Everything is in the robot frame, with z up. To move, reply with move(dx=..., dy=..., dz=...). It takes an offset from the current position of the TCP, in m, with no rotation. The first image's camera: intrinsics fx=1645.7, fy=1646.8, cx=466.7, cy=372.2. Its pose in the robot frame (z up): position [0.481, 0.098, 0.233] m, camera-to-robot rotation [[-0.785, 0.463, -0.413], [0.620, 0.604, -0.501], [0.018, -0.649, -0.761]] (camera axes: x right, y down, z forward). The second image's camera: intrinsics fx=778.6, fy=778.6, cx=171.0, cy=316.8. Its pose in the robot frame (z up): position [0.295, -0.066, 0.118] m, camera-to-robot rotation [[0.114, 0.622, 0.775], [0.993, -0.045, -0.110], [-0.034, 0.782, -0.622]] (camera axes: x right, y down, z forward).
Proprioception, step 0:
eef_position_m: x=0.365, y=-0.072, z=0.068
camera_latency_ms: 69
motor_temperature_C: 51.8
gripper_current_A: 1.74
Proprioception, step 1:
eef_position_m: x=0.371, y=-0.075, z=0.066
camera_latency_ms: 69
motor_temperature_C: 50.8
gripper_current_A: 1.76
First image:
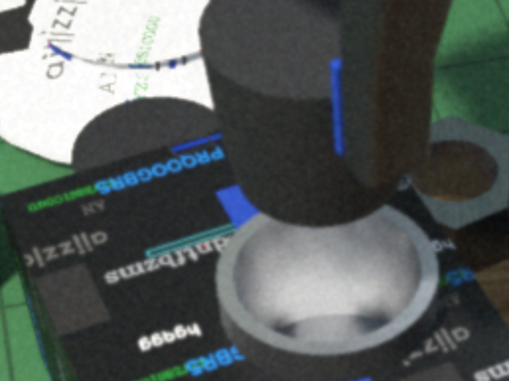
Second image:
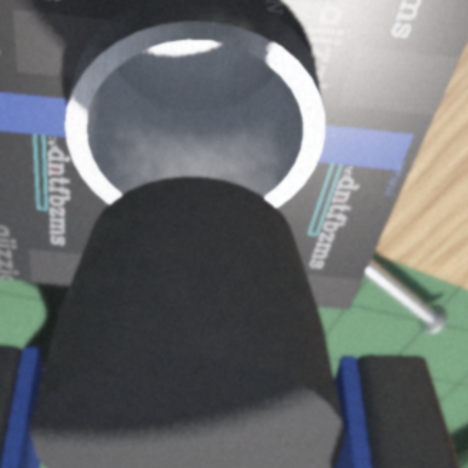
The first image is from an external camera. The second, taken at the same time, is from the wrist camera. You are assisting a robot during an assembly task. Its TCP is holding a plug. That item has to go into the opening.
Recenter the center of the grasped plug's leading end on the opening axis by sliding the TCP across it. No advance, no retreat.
move(dx=0.000, dy=0.000, dz=0.000)
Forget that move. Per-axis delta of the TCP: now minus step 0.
x=0.006, y=-0.003, z=-0.002
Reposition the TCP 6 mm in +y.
move(dx=0.000, dy=0.006, dz=0.000)
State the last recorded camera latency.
69 ms
